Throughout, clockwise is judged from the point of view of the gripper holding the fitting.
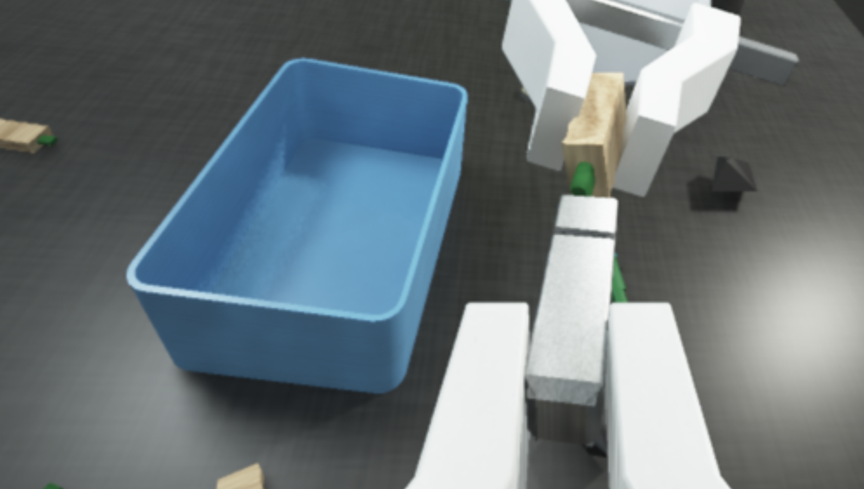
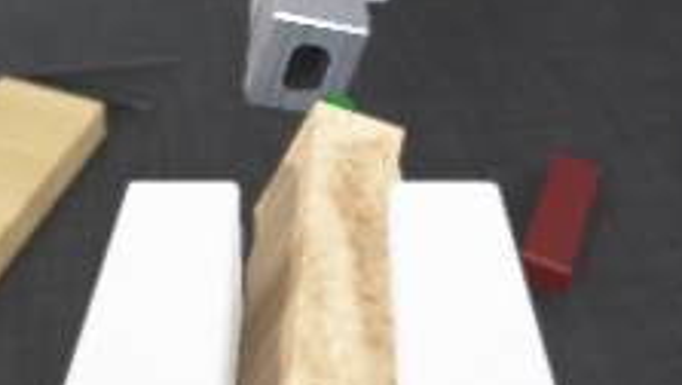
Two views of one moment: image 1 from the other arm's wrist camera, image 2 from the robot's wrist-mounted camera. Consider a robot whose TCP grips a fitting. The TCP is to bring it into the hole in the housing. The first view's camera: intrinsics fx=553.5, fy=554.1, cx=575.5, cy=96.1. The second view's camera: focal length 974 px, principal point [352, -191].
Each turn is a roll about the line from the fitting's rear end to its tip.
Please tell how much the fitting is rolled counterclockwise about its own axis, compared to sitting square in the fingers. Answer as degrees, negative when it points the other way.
-21.8
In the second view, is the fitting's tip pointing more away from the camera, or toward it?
away
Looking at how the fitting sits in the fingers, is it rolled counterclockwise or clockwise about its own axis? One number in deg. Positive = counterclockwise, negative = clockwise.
-21.8
